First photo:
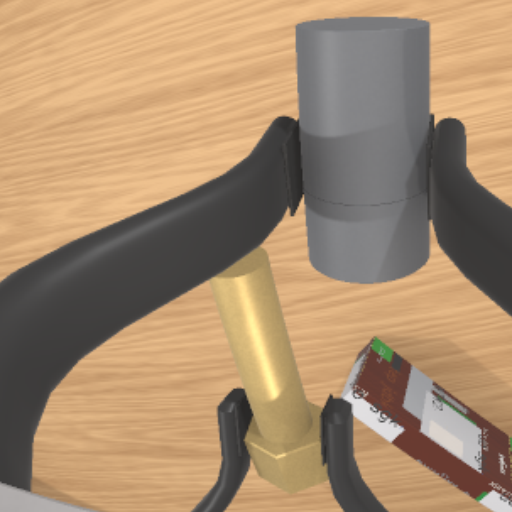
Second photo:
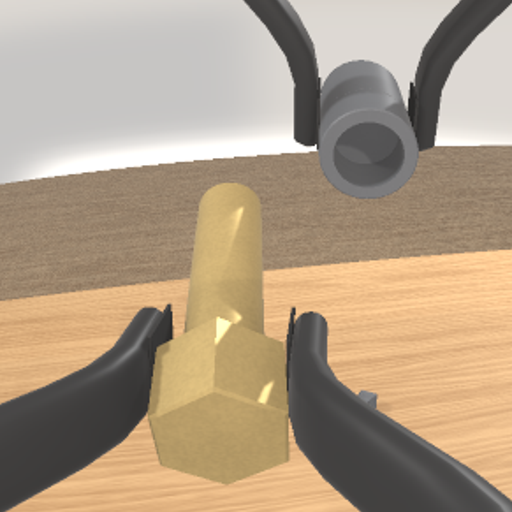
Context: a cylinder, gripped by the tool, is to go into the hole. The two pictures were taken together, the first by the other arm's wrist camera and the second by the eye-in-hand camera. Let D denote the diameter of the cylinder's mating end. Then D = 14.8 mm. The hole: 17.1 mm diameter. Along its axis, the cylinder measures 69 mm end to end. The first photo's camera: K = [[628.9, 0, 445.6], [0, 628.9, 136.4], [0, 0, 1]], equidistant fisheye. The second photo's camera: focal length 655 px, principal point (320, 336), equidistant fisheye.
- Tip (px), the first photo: (236, 260)
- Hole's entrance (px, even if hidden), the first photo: (369, 254)
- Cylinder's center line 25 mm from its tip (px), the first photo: (261, 347)
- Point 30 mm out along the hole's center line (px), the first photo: (375, 375)
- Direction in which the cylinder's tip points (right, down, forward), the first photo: [-0.09, -0.94, -0.34]
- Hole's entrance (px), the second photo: (369, 155)
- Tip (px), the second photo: (230, 209)
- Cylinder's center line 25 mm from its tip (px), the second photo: (226, 273)
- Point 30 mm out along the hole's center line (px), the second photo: (377, 214)
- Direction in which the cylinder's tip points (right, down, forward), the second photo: [-0.08, -0.68, 0.73]
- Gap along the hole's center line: 8.7 mm
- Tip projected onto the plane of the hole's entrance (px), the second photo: (234, 193)
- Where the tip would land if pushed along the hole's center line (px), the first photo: (231, 225)
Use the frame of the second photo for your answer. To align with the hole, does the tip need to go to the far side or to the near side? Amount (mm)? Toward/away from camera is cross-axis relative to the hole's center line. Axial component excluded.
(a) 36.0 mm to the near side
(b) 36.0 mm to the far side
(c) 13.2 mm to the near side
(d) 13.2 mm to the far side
c
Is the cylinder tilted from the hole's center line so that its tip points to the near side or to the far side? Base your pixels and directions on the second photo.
Near side
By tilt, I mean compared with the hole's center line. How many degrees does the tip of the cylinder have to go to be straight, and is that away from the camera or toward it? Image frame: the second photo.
3°, away from the camera
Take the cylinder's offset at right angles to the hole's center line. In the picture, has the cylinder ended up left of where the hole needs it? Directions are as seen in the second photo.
Yes
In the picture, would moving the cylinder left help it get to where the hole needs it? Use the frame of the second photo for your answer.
No
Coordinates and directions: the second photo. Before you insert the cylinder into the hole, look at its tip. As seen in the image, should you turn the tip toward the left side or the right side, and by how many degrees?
The right side, 6 degrees
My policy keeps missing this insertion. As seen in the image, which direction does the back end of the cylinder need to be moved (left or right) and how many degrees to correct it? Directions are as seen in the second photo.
Left, 6 degrees
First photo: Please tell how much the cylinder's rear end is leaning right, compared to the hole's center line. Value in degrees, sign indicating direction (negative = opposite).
6
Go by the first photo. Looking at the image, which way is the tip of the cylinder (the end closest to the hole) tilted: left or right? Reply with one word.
left
